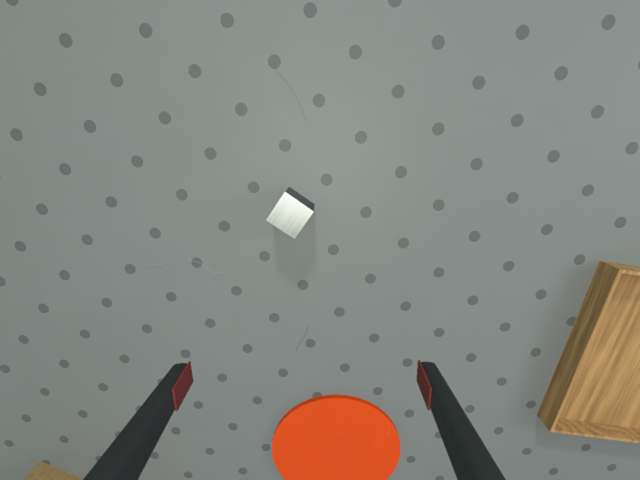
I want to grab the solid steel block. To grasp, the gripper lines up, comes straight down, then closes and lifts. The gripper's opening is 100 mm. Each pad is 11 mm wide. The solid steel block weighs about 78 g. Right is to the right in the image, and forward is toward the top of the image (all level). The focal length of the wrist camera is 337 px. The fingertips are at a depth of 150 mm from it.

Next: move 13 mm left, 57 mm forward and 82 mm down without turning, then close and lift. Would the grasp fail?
No.
